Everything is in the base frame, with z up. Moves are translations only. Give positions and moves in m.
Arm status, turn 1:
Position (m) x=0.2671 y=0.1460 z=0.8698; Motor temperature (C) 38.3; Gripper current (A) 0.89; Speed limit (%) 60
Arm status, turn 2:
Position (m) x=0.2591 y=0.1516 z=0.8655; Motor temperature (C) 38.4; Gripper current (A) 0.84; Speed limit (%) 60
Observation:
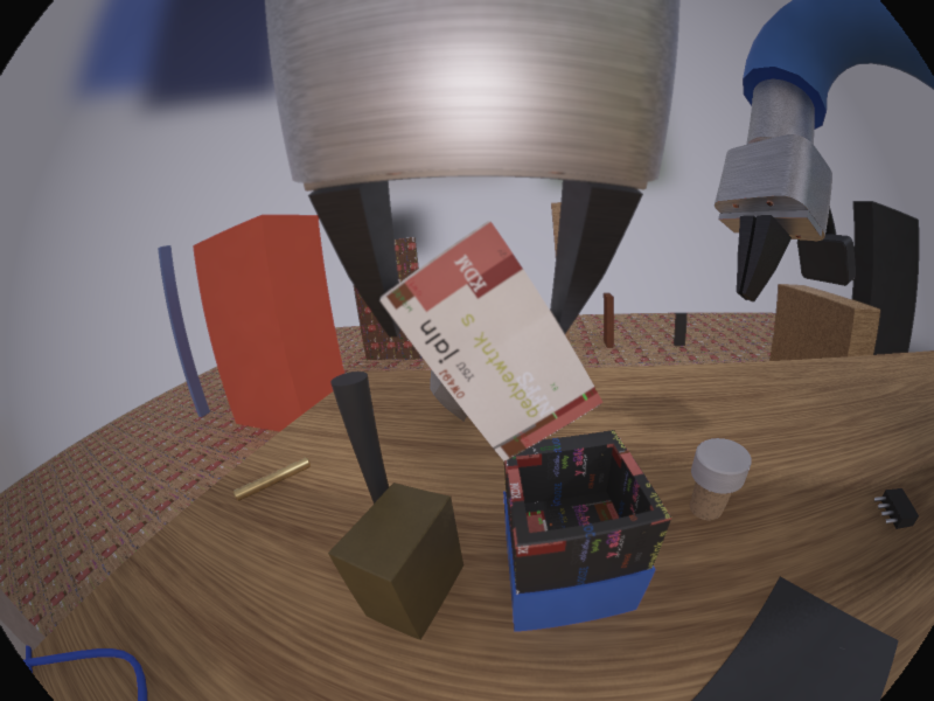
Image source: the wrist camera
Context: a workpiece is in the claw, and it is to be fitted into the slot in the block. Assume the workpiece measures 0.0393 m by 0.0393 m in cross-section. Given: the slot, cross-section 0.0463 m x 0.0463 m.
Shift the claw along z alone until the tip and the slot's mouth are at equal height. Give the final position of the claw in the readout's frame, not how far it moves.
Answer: x=0.2591 y=0.1516 z=0.8370
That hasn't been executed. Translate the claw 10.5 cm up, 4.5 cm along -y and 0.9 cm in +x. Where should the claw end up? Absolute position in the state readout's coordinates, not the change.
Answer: x=0.2681 y=0.1066 z=0.9705
